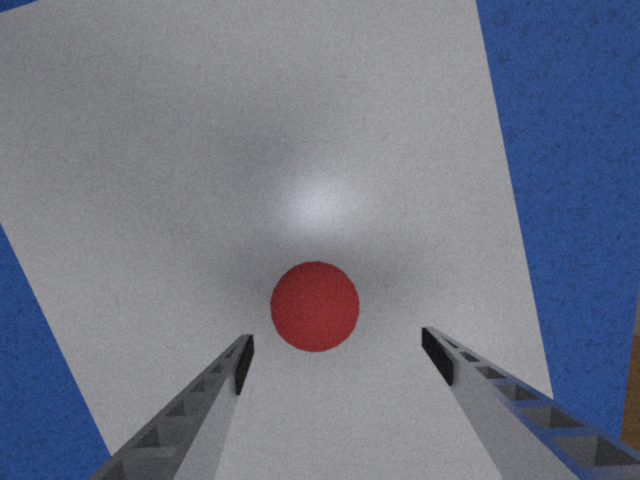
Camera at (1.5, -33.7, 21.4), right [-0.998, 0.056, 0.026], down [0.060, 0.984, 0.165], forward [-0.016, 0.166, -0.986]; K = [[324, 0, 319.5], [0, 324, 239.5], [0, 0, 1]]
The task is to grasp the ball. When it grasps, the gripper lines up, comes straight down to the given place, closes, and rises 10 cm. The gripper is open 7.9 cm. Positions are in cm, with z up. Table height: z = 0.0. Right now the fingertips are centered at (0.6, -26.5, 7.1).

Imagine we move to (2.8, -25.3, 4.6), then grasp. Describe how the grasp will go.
It slips out of the fingers as they lift.

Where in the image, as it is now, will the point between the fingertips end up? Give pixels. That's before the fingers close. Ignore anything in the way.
(295, 340)

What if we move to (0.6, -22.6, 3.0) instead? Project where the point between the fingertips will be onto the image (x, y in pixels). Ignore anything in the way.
(335, 367)

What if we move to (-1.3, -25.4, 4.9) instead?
(371, 336)

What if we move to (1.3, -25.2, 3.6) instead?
(323, 332)

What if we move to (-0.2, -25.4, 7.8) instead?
(359, 367)

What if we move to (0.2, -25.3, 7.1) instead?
(349, 360)

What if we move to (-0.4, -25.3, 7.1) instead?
(361, 360)

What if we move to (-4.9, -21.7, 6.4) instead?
(447, 411)

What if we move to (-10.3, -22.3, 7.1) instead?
(560, 403)
